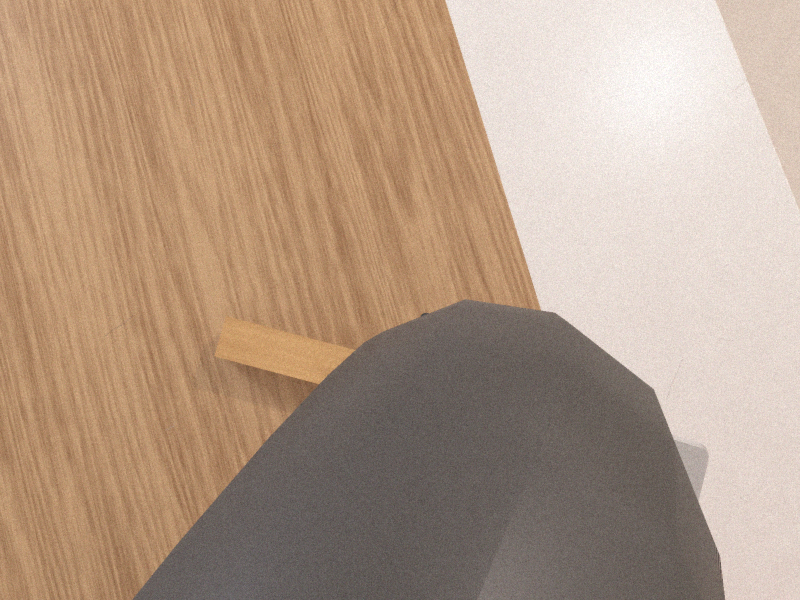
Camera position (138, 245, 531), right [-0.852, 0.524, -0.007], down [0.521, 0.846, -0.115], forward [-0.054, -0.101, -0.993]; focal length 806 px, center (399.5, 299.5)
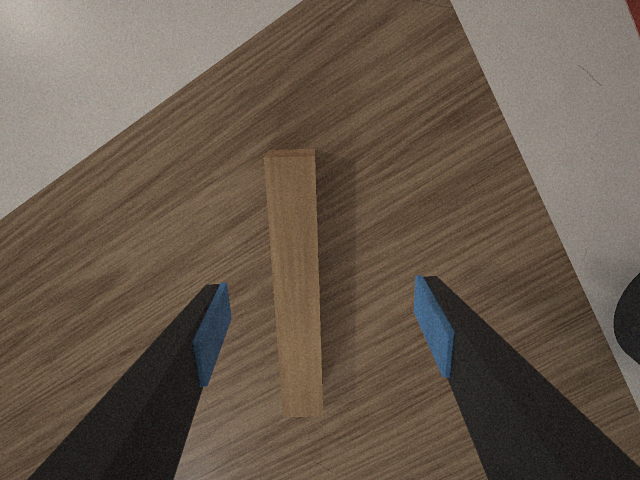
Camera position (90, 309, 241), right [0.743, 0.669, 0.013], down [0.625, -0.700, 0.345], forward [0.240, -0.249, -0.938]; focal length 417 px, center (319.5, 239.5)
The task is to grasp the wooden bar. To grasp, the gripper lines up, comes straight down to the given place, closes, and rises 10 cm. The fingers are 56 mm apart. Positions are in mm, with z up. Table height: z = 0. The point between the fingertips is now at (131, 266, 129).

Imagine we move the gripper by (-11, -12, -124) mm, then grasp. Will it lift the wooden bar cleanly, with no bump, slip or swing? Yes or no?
Yes
